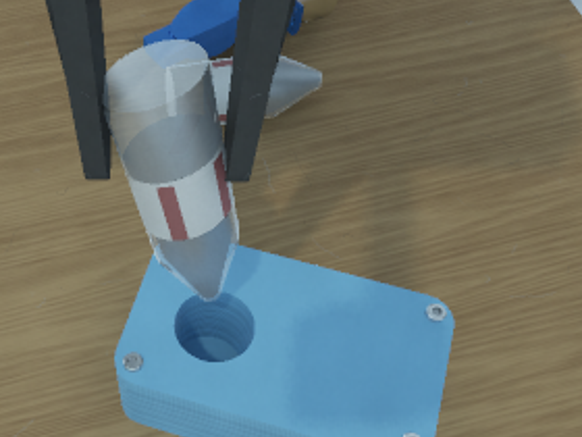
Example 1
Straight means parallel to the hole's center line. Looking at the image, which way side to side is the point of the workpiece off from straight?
Right
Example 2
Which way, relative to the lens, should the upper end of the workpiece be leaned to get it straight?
Toward the lens
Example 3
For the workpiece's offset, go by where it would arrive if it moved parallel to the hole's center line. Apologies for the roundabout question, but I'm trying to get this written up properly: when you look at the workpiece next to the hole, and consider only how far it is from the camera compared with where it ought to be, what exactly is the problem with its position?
It's too far from the camera
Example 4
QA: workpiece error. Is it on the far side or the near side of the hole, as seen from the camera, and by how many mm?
Far side, 4.3 mm
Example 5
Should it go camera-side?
Yes.
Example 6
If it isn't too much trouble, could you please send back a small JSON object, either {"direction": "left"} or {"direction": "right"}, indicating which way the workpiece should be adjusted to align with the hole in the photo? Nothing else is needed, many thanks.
{"direction": "right"}
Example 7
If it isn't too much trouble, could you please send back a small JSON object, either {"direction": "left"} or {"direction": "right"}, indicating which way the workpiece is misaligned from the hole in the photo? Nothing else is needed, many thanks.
{"direction": "left"}
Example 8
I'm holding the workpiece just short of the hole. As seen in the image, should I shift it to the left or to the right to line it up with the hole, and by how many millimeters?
To the right, 2.3 mm
